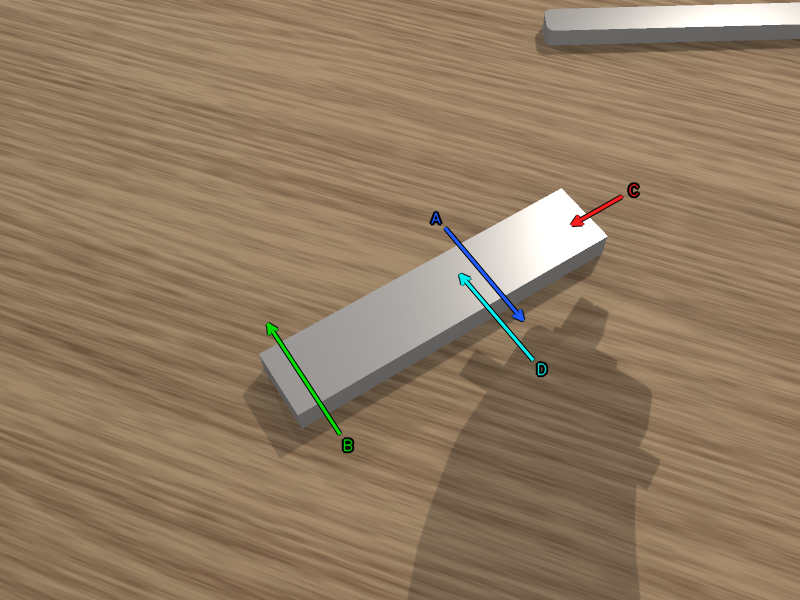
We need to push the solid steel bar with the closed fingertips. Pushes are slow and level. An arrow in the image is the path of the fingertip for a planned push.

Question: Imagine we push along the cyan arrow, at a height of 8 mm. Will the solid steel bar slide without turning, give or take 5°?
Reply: No.
